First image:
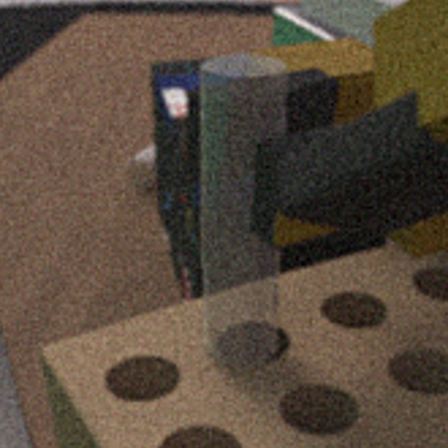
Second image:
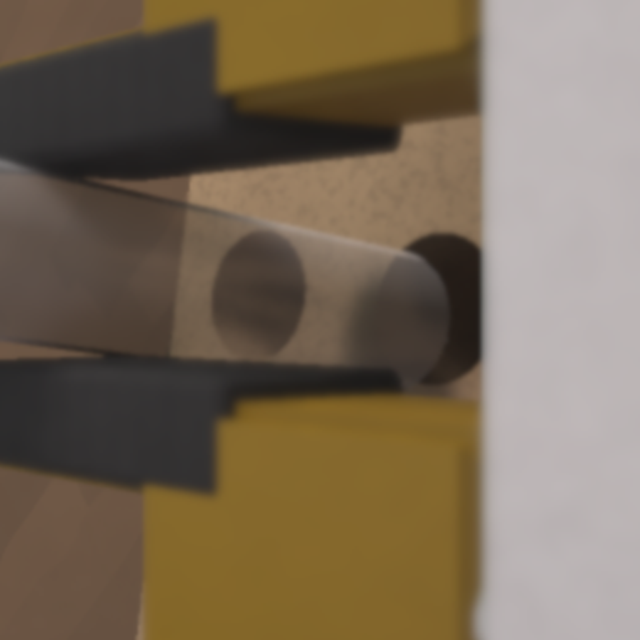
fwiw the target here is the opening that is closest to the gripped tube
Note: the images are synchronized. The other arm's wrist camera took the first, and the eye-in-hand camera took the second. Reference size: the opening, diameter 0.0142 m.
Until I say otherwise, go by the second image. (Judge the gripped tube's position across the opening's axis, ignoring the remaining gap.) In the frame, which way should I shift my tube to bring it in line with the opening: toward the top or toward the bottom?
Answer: top

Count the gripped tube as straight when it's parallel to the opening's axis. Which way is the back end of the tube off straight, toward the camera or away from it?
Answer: Toward the camera, by 2°.

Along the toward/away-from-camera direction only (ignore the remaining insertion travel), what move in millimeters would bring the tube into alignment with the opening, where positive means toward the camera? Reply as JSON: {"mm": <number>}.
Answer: {"mm": 4.0}

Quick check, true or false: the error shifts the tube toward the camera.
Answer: False

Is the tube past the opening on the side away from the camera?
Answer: Yes
